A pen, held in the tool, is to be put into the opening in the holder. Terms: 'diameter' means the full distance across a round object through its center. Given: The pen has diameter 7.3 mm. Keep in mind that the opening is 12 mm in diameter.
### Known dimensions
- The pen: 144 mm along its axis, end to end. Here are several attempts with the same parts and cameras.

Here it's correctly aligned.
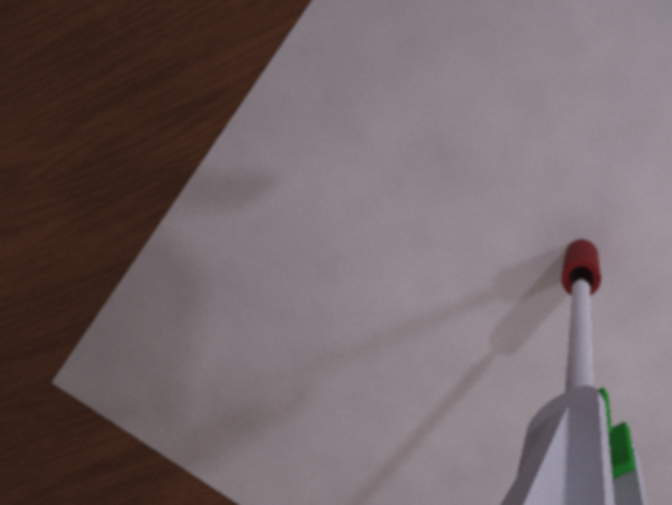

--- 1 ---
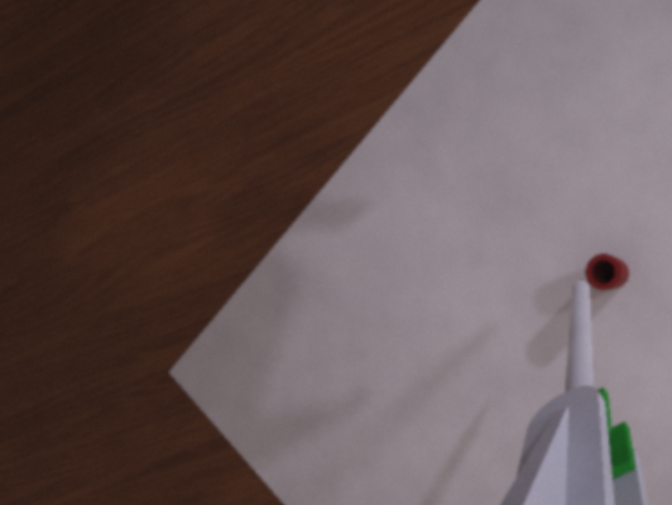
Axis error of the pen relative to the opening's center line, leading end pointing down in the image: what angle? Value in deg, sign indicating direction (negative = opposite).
-16
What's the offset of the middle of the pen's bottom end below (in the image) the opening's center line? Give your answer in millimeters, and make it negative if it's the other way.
3.8
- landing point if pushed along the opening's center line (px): (590, 279)

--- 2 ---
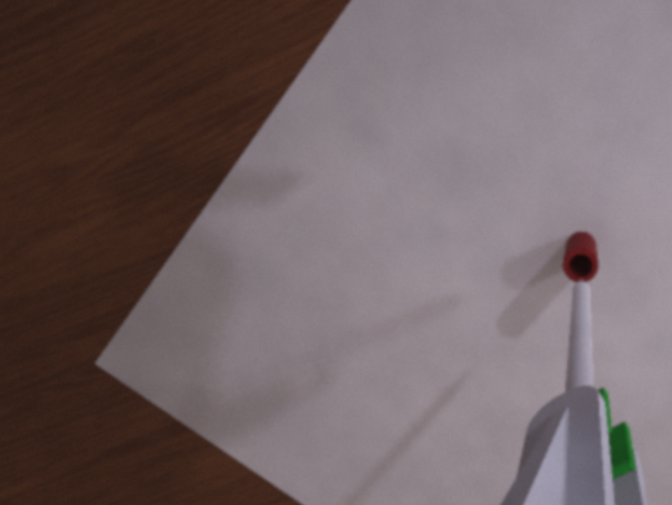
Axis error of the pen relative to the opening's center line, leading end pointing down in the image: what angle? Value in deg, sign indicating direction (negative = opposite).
0
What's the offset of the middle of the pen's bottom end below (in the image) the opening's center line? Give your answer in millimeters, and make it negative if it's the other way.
-0.3
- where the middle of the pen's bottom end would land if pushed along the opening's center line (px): (581, 265)

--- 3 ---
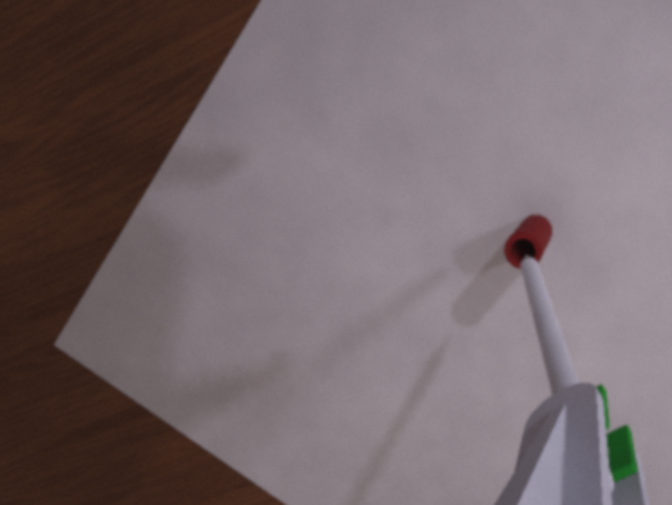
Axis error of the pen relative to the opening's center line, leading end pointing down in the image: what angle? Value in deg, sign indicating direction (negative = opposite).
-3
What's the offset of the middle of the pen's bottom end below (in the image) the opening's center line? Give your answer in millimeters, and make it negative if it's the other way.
-2.2
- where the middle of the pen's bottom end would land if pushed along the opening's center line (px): (531, 246)

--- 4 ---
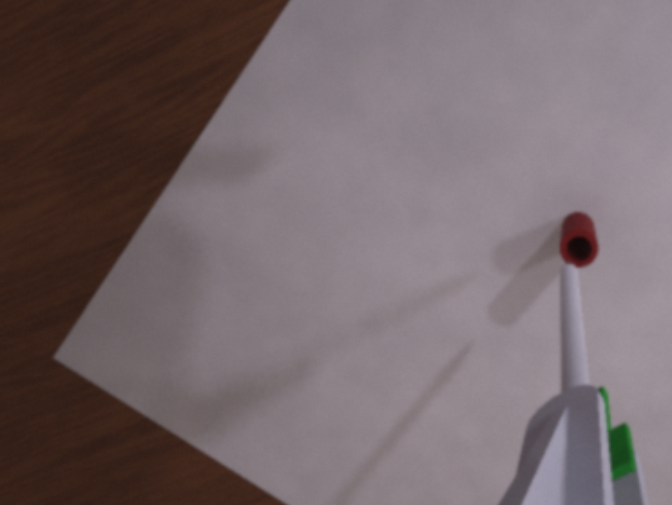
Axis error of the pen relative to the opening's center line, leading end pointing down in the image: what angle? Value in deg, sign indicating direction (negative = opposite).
-2
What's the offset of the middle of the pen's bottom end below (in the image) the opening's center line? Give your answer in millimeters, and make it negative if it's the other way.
2.7
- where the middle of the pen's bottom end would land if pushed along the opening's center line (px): (568, 254)

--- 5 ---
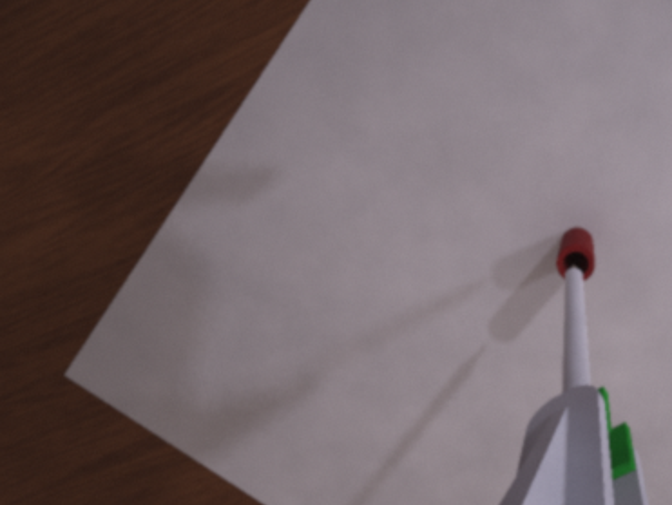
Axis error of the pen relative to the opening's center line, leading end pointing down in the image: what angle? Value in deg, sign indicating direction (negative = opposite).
-3
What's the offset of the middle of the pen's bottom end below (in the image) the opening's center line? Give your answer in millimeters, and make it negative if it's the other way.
-1.4
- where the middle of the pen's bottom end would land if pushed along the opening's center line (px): (573, 261)

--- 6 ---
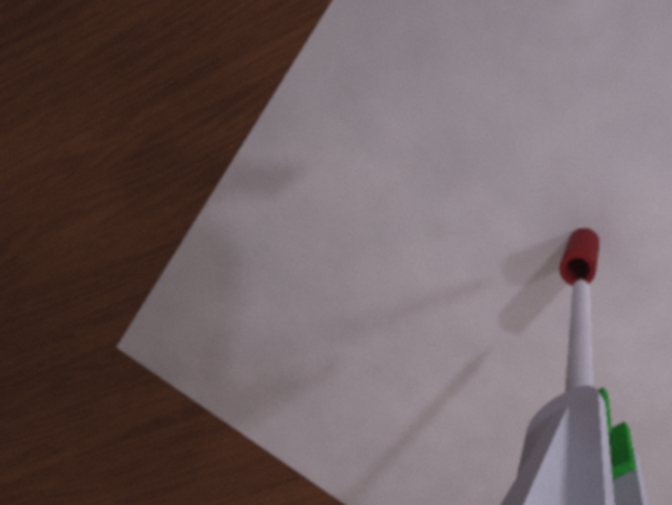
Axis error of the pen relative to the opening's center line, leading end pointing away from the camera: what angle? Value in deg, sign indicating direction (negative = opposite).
5
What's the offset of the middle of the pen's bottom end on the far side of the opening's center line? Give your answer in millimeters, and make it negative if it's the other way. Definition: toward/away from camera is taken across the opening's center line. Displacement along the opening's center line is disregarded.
-2.1
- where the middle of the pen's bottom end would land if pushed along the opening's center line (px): (583, 266)

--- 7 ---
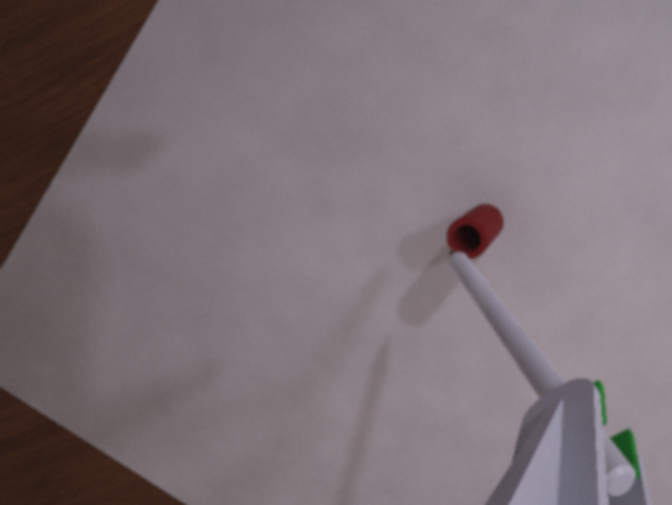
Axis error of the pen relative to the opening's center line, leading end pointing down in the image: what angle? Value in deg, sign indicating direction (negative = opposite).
-7
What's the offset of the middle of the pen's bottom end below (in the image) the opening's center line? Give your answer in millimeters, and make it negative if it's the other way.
2.4
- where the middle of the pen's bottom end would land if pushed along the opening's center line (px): (456, 244)
